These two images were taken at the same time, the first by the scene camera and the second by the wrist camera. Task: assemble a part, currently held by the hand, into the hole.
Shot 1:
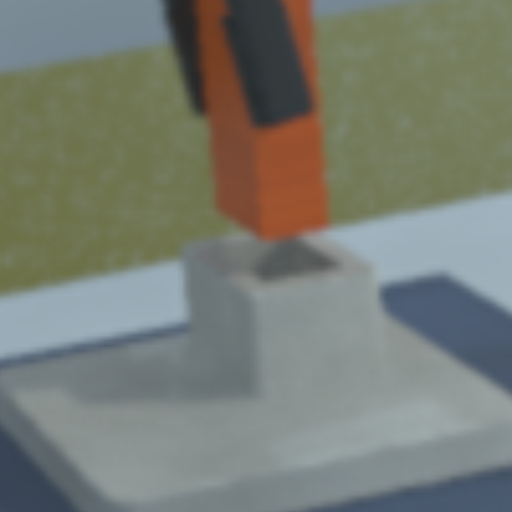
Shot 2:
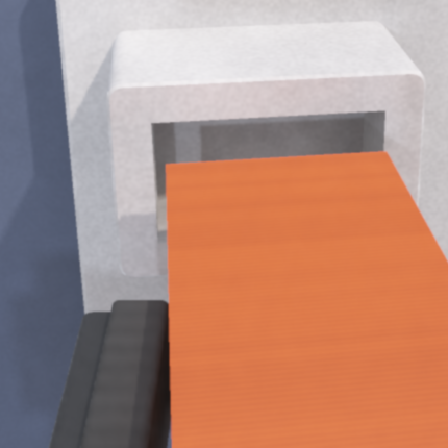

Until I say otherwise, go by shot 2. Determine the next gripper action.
It's lined up and straight, so push it straight in.

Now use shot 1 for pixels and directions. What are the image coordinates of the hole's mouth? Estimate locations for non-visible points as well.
(276, 256)

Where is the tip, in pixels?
(271, 220)

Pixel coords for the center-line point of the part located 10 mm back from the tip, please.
(268, 175)

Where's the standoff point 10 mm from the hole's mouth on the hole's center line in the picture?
(273, 211)

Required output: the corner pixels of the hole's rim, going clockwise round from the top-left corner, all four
(210, 245), (289, 231), (345, 266), (263, 282)

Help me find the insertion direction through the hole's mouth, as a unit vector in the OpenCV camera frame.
[0.08, 0.96, 0.27]

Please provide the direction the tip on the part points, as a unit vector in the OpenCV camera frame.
[0.08, 0.96, 0.27]

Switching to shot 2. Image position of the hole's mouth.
(270, 177)

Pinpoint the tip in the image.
(277, 208)

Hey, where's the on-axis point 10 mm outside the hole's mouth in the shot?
(279, 213)

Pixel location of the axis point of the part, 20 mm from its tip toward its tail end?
(300, 297)

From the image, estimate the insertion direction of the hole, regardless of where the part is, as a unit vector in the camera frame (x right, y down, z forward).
[-0.13, -0.35, 0.93]

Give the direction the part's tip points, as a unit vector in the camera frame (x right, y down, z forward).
[-0.13, -0.35, 0.93]

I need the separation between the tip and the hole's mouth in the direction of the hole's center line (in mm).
8.0

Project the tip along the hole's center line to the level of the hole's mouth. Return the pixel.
(270, 180)

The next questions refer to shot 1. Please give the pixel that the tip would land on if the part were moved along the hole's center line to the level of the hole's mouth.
(274, 256)
